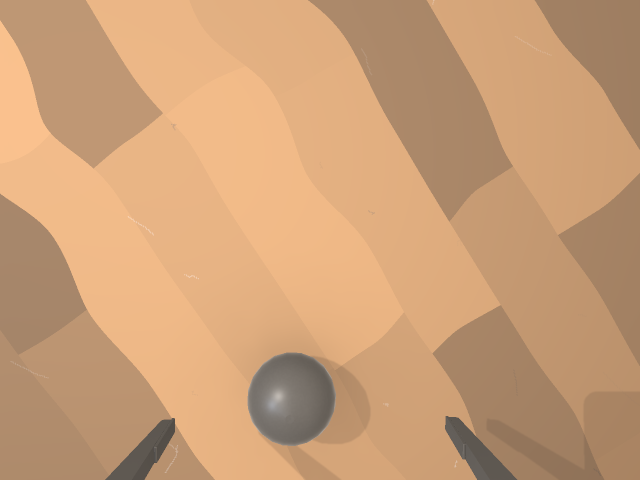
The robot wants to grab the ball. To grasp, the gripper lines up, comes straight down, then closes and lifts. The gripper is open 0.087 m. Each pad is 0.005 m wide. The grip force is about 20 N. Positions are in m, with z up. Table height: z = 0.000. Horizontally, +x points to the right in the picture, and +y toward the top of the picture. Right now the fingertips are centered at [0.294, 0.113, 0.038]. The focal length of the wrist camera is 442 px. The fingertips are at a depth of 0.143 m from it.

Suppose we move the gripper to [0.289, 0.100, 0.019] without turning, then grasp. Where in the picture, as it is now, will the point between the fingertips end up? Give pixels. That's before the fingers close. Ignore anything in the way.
[296, 430]

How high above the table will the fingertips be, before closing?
0.019 m

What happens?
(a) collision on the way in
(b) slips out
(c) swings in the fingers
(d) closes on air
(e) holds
b
